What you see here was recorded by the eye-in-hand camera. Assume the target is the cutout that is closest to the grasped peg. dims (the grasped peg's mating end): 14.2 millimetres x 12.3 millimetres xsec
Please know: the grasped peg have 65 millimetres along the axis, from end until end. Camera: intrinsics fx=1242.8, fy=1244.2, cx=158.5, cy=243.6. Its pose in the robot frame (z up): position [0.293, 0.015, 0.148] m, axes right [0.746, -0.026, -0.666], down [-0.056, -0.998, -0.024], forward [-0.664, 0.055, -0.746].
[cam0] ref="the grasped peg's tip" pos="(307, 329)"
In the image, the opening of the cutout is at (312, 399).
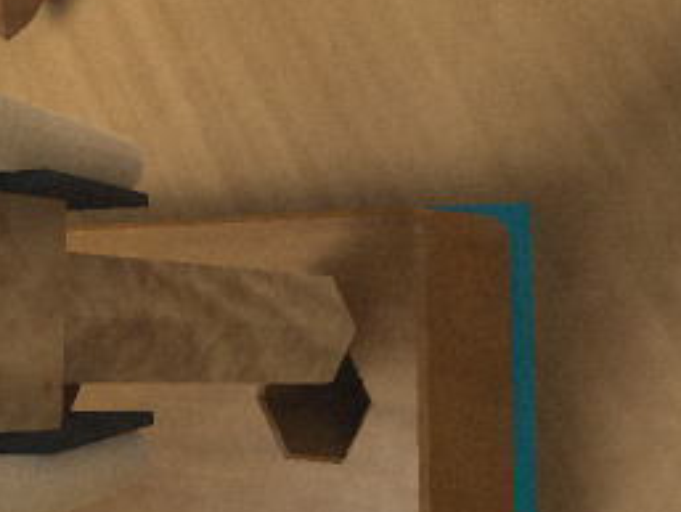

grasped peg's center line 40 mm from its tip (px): (42, 317)
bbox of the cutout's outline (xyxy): [262, 341, 365, 458]
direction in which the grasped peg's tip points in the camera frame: [0.72, 0.08, 0.69]
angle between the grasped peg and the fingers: 28°
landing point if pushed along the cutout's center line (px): (315, 329)
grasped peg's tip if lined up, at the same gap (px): (304, 400)
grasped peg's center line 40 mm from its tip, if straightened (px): (63, 340)
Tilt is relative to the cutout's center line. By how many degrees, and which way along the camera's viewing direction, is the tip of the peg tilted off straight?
4° toward the camera
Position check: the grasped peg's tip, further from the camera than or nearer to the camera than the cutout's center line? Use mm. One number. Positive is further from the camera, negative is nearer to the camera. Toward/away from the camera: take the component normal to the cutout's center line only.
-1
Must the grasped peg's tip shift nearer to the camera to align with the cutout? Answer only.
no
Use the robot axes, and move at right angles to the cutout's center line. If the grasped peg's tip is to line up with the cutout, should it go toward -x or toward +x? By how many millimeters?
-x, 1 mm
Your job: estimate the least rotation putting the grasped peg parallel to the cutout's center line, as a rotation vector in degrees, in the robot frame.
[3, 4, 0]
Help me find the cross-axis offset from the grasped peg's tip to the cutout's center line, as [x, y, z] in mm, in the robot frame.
[-0.8, -8.3, 0.0]
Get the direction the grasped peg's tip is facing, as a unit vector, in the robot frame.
[0.07, -0.06, -1.00]
